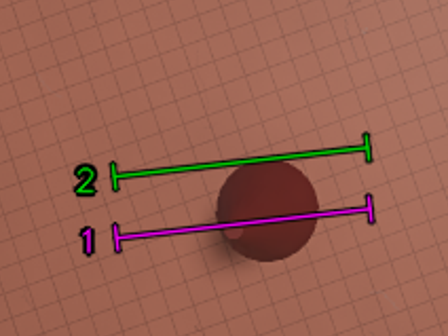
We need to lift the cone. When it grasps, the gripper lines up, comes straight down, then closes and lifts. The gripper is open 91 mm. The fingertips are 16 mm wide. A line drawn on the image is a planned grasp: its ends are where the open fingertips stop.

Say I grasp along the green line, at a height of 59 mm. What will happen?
The fingers miss it, and close on air.
